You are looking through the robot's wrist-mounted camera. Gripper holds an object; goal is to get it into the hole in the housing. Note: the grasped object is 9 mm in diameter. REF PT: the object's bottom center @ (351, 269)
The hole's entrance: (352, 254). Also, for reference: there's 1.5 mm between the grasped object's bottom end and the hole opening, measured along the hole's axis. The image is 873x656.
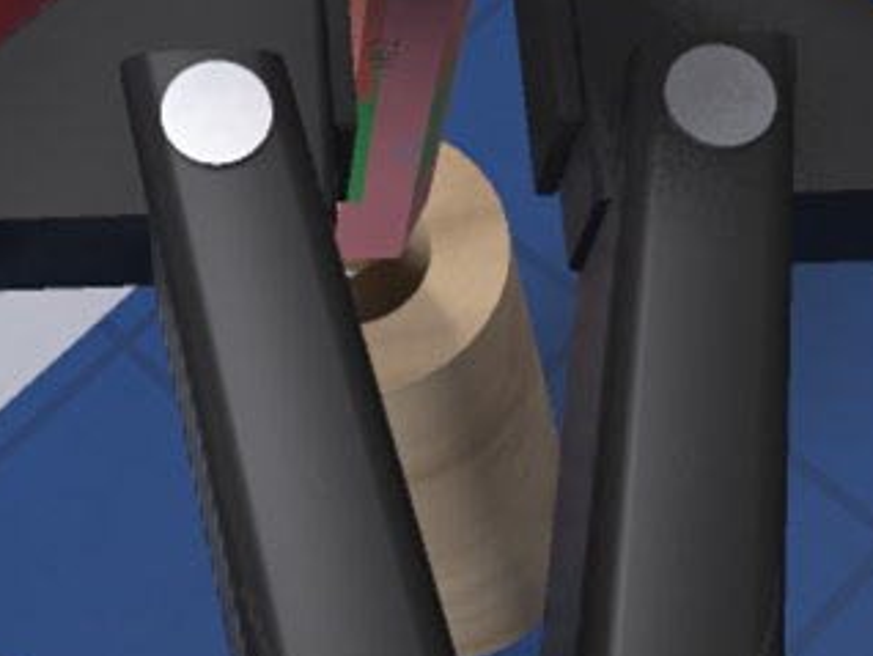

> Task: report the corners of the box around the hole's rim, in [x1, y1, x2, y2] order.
[273, 187, 431, 326]
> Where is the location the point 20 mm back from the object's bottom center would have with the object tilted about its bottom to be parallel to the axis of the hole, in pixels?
(297, 112)
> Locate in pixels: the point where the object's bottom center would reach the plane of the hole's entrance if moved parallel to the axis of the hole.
(355, 280)
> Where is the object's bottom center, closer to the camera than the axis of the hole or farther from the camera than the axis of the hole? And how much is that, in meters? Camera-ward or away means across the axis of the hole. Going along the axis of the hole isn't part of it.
0.0022 m closer
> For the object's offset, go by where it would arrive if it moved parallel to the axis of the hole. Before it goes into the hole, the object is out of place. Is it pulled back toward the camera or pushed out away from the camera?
Pulled back
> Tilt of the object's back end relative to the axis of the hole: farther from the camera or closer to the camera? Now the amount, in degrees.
15° closer
